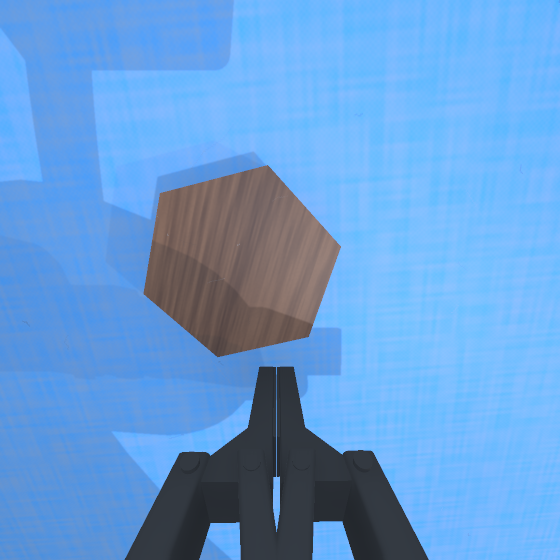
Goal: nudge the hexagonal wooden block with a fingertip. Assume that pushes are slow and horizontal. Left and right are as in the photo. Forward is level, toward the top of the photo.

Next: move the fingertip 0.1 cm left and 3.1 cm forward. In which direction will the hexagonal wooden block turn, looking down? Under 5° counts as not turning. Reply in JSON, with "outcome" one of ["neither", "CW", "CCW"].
{"outcome": "CCW"}
